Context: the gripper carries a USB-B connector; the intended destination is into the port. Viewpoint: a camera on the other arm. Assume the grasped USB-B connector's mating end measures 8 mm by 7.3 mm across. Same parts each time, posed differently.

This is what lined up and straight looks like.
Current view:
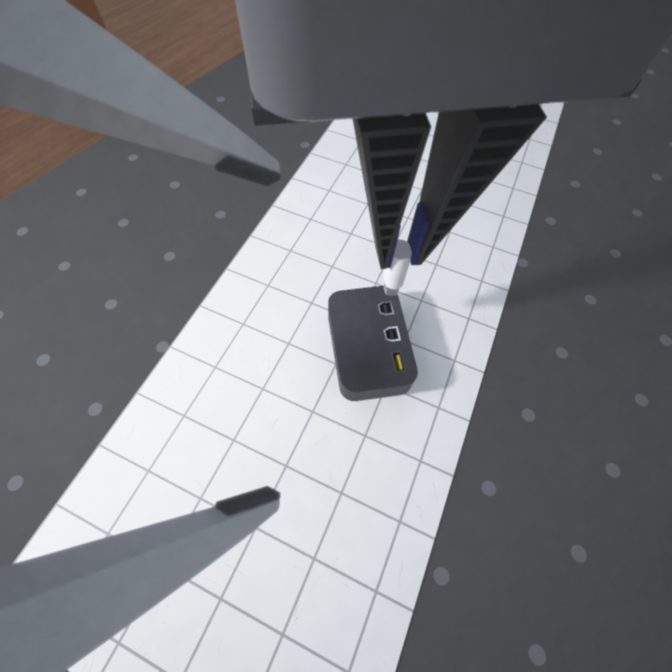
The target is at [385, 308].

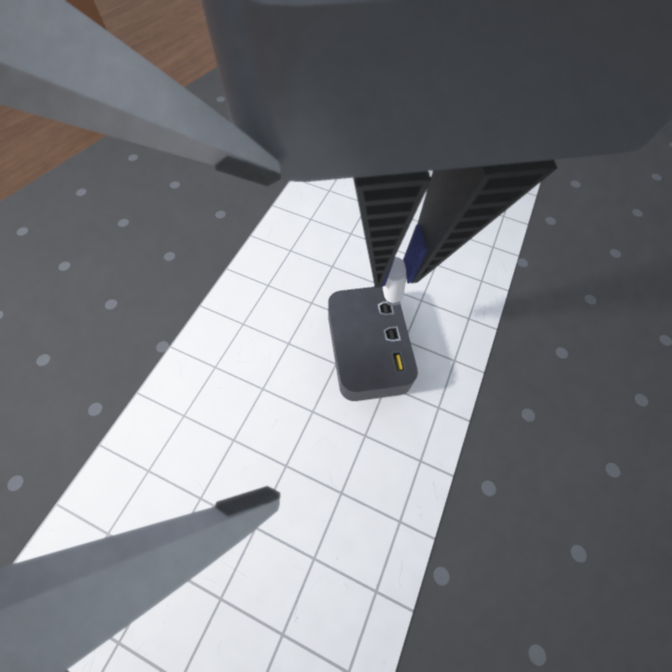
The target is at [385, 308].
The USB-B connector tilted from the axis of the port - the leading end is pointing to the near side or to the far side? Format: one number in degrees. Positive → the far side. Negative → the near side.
9.8
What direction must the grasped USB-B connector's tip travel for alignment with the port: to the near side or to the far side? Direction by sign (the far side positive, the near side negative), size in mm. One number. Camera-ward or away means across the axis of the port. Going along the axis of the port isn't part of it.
7
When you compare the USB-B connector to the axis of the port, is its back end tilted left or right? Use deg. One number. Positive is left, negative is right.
4.7
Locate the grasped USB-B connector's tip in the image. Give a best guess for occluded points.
[392, 299]

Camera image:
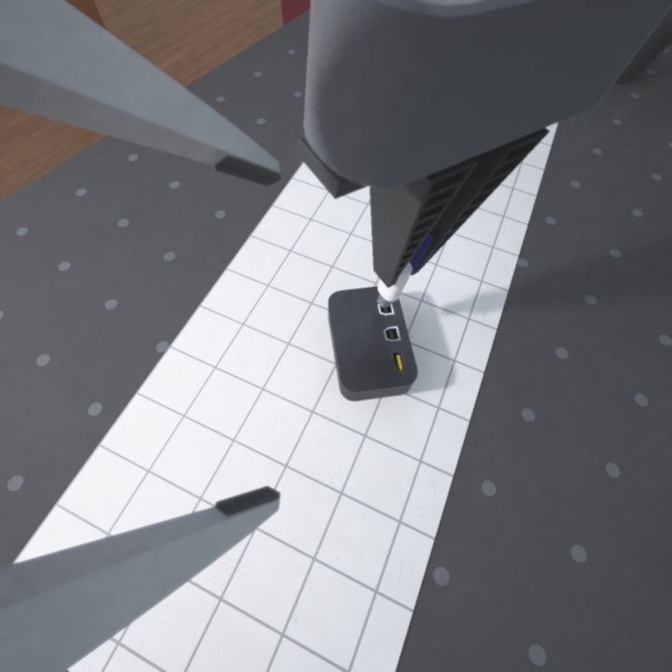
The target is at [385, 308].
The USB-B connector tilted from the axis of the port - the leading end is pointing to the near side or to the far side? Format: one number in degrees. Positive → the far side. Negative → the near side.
-2.3
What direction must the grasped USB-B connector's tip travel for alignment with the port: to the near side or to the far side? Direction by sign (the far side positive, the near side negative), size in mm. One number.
3
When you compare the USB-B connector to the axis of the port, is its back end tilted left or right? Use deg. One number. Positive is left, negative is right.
-6.1
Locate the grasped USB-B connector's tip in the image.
[383, 302]

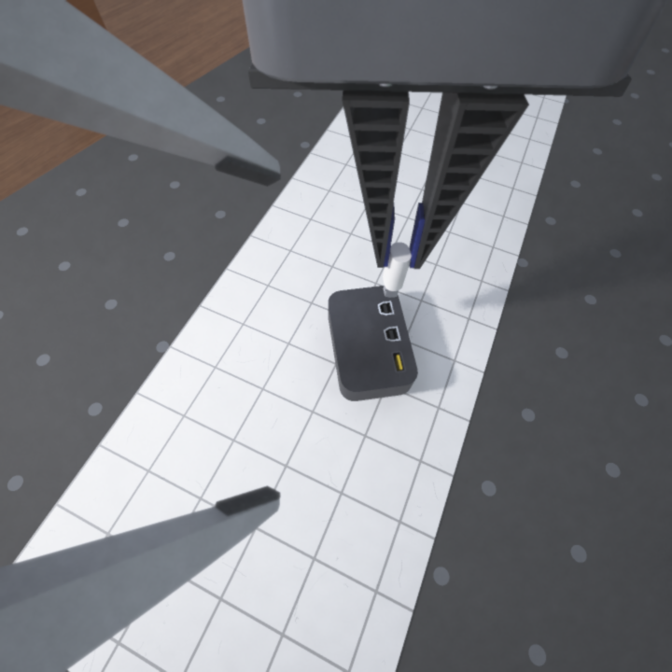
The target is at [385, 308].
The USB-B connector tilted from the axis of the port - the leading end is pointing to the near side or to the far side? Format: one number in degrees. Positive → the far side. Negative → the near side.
0.0
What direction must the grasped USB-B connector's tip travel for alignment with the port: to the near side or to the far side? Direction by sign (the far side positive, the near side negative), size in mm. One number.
0
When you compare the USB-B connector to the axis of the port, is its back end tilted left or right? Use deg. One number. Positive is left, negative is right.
-0.2
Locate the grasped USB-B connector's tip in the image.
[389, 292]

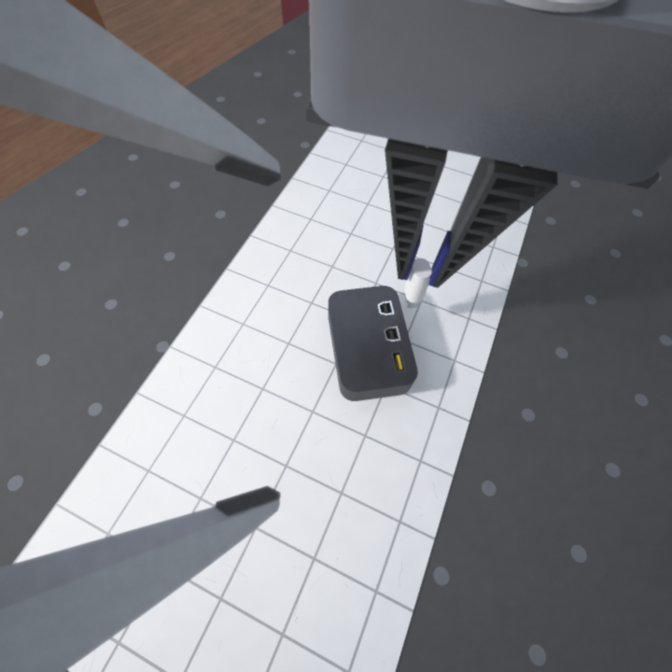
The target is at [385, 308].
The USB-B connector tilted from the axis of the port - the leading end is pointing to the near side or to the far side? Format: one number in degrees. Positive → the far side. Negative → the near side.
0.9
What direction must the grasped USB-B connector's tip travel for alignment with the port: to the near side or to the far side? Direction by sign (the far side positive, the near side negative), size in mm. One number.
-7
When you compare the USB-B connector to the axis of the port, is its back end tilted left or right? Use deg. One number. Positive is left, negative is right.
1.8
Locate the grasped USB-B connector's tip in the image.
[410, 303]

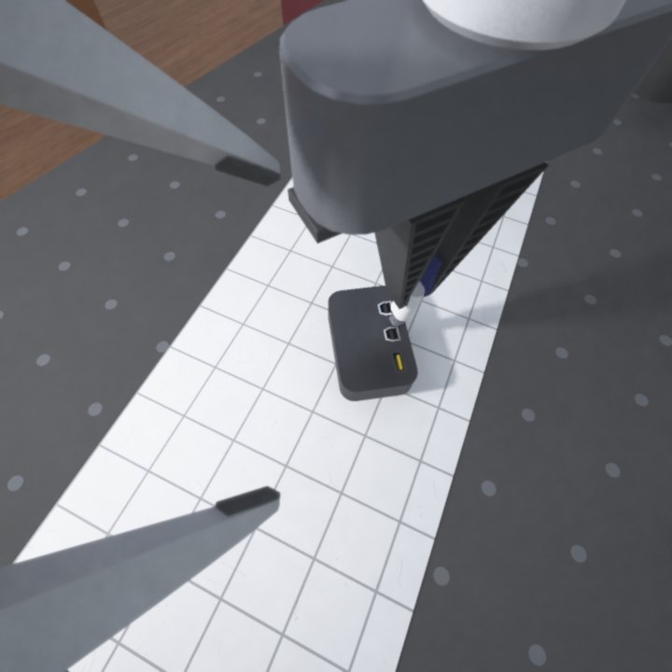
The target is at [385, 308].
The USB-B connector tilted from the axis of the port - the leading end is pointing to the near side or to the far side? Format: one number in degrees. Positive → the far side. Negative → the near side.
-2.6
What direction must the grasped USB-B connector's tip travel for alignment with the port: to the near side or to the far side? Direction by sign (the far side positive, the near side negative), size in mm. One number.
8
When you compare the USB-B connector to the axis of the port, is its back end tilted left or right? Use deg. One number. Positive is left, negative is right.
-6.1
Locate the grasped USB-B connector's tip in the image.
[395, 320]

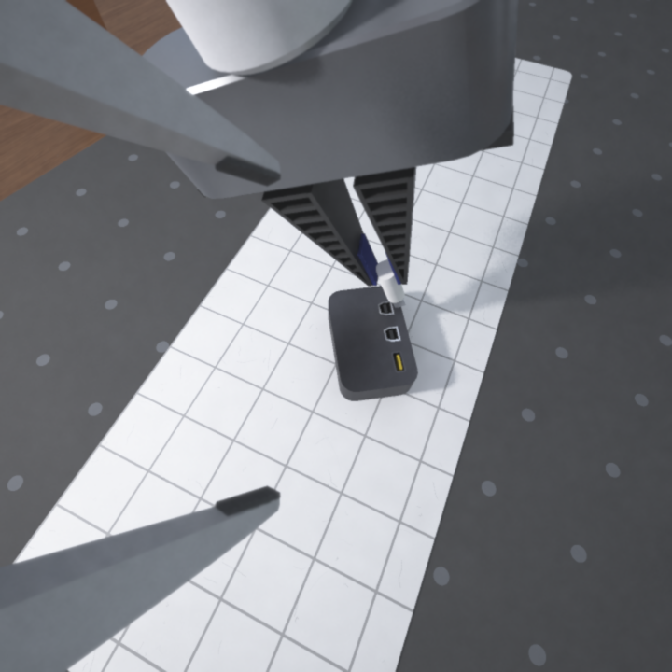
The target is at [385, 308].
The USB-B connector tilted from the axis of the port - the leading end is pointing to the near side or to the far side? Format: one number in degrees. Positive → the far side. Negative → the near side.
7.6
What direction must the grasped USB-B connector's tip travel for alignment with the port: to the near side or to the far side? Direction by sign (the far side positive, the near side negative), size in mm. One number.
-5
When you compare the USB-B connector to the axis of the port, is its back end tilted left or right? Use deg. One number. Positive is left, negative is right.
19.8
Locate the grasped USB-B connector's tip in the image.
[399, 302]

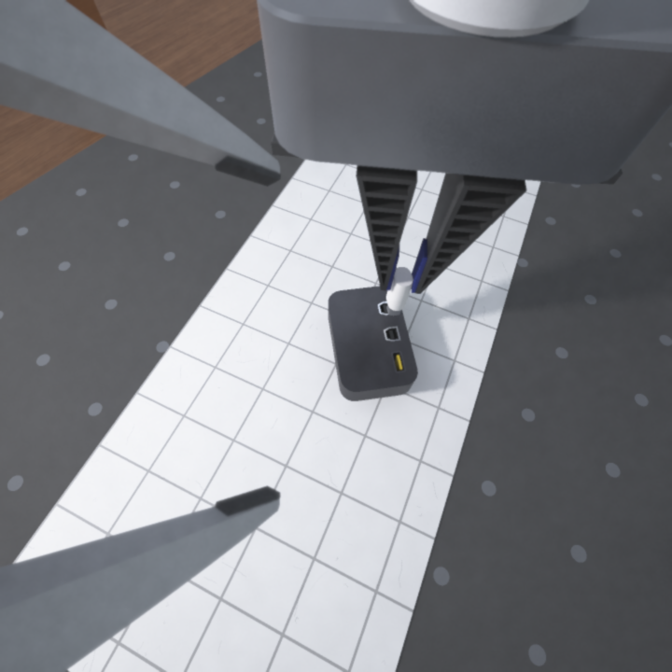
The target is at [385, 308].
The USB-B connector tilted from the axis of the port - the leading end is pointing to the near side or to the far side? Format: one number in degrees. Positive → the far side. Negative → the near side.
0.0
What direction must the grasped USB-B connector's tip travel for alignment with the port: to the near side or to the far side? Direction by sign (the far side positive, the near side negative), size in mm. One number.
0
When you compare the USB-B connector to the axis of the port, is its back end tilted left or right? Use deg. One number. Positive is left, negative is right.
0.0
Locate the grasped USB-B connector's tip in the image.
[392, 310]
